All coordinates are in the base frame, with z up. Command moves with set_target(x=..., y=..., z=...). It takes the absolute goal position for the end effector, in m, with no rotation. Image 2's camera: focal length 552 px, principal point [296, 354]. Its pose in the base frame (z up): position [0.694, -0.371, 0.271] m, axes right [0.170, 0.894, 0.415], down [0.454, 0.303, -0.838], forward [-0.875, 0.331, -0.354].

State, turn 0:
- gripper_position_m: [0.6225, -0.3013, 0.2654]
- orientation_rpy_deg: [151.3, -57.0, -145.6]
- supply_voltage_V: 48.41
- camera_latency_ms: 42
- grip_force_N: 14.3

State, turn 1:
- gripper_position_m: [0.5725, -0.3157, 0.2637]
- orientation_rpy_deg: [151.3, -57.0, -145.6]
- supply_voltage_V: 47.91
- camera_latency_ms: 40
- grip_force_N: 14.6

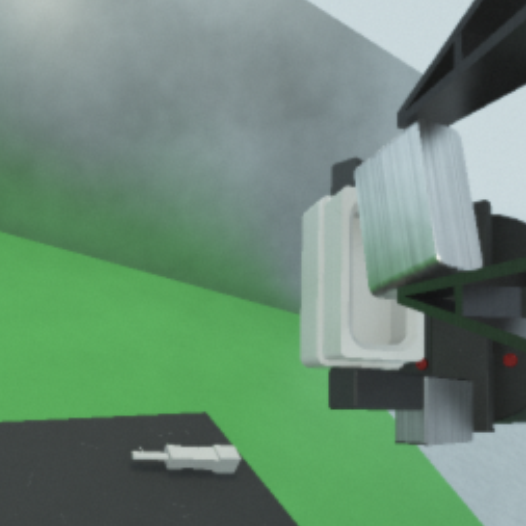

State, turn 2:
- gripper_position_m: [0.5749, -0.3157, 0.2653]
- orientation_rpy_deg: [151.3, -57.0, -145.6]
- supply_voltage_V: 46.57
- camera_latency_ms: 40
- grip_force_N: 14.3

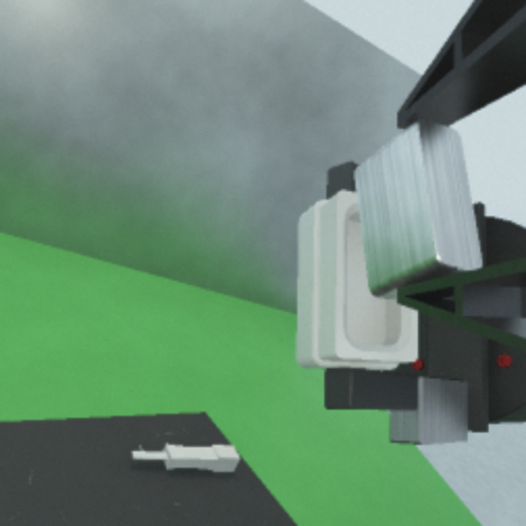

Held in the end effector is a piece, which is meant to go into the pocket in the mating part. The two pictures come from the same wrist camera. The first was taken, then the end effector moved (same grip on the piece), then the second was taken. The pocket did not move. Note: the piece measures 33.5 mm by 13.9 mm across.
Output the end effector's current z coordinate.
0.2653

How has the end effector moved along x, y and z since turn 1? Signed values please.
[0.0024, 0.0000, 0.0016]

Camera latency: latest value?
40 ms

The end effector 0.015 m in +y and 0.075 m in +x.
set_target(x=0.6499, y=-0.3007, z=0.2653)
